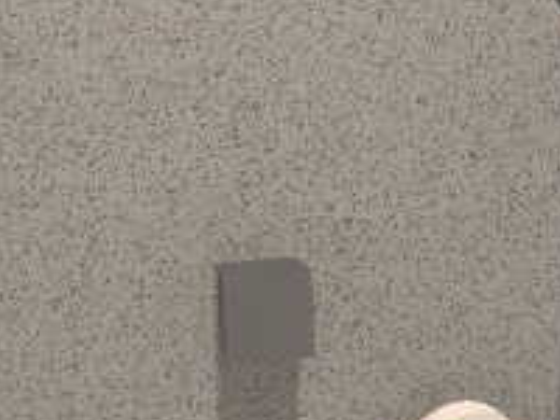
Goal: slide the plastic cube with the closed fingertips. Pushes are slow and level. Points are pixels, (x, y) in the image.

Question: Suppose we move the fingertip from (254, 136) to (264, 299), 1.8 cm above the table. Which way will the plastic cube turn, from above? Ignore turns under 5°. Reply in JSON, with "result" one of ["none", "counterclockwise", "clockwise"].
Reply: {"result": "none"}

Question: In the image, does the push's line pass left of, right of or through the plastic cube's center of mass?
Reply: Through it

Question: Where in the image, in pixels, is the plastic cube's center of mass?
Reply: (263, 308)

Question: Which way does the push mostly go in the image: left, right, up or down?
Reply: down
